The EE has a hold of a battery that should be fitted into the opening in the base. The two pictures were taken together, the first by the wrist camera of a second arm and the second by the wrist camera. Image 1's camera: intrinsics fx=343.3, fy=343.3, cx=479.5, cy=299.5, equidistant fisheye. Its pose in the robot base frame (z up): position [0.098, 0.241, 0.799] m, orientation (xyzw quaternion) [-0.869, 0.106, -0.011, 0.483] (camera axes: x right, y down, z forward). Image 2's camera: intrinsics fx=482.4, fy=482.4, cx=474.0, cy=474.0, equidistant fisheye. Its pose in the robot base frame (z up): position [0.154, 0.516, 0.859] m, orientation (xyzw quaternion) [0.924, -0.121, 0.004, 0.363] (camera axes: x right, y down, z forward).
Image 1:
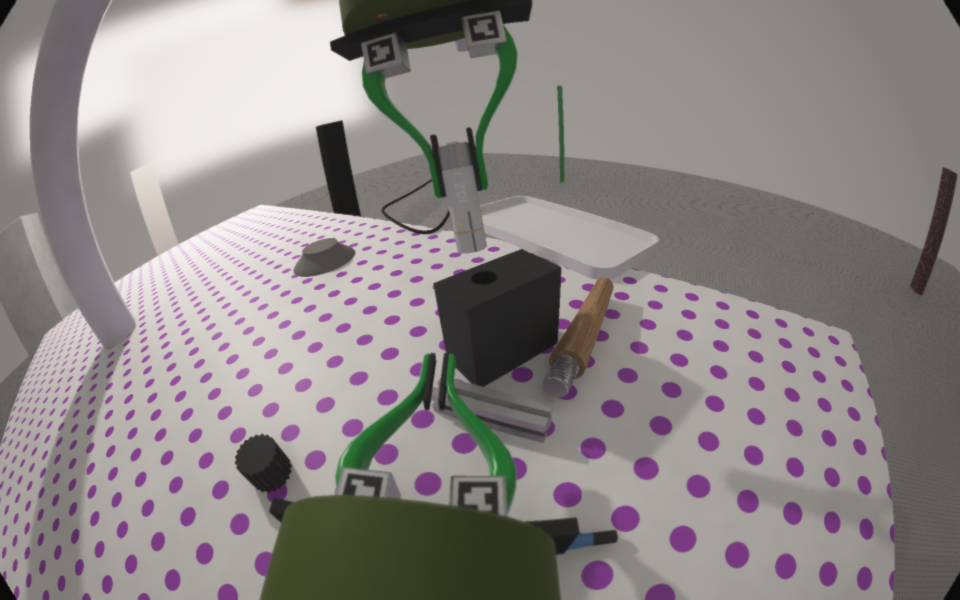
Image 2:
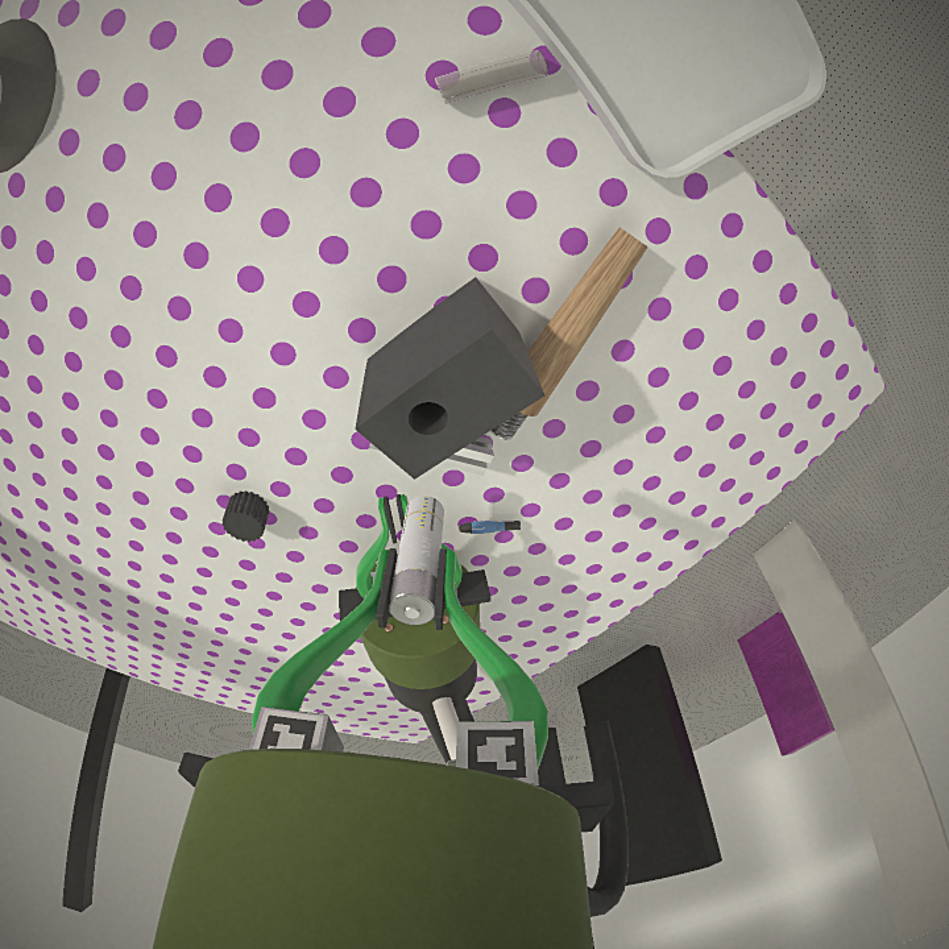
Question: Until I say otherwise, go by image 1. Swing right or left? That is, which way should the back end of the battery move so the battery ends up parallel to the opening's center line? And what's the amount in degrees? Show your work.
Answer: Tip at (472, 249)
50 mm back along its center line: (452, 144)
If it were straight, that would be at (461, 143)
The difference has a component of 9.4 px left
At about 2.29 px/mm, that's 9.4 / 2.29 = 4.1 mm
Its back end leans asin(4.1 / 50) = 5° that way, so its tip points right
Final answer: 5° right
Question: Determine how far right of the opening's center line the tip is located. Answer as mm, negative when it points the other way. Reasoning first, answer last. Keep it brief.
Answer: Tip at (472, 249), opening at (484, 277)
Gap along the axis ≈ 27.9 mm
Pushed straight in, it lands at (477, 298)
Its miss has a component of 8.8 px left
Scale that way ≈ 1.85 px/mm
Offset = 8.8 / 1.85 = 4.8 mm
Final answer: -4.8
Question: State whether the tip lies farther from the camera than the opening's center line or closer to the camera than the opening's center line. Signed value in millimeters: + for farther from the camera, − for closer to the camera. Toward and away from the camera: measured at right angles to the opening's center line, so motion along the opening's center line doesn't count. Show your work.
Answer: Image 1: tip at (472, 249), opening at (484, 277)
Image 2: tip at (425, 510), opening at (428, 418)
Let g be the gap along the axis, d the offset away from image 1's camera, and s the offset to the right in image 1
s ≈ -4.8 mm
In image 1 it looks 13.9 mm out along the axis: 0.88 g + 0.48 d + 0.01 s = 13.9
In image 2 it looks 34.4 mm out along the axis: 0.58 g - 0.81 d - 0.08 s = 34.4
Solving: g = 27.9 mm, d = -22.0 mm
Final answer: -22.0
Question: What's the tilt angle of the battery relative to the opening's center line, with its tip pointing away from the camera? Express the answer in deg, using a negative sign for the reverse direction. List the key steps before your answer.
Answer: If it were straight, the battery would be seen about 66° from end-on
It's seen about 77° from end-on
Its back end leans 77 - 66 = 11° farther from the camera, so its tip points closer to the camera
Final answer: -11
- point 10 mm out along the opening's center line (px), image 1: (483, 261)
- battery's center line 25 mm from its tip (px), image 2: (419, 555)
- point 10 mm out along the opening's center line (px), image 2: (428, 434)
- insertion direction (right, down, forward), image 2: [-0.10, -0.67, 0.74]
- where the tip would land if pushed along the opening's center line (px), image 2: (423, 462)
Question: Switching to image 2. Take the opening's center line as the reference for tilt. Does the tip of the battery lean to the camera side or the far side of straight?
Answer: It leans to the far side, by 10°.
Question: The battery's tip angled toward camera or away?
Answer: away
